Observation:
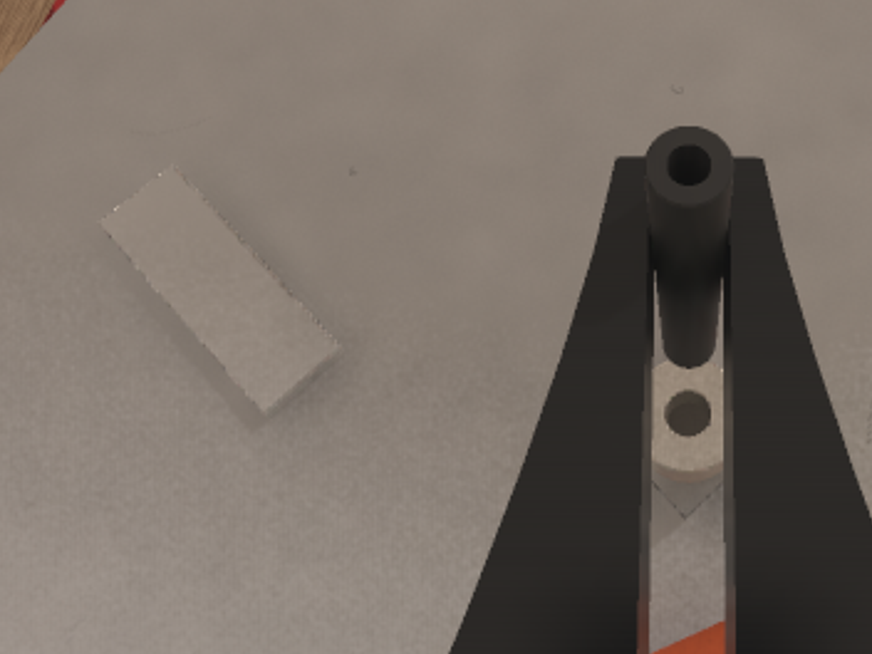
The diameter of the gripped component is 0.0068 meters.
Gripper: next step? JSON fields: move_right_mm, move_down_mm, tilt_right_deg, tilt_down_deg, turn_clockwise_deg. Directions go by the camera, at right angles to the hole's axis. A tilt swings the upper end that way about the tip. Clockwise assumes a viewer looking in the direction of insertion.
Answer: {"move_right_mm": -0.1, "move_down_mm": 0.2, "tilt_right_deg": 0, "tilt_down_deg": 0, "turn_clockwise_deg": 0}
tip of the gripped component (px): (689, 342)
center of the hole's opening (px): (688, 413)
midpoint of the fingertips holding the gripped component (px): (689, 179)
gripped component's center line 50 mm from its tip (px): (688, 179)
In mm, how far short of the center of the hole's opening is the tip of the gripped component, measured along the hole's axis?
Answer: Hard to tell from nearly end-on: roughly 36 to 53 mm. A side view would help.
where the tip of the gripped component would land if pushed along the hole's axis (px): (688, 412)
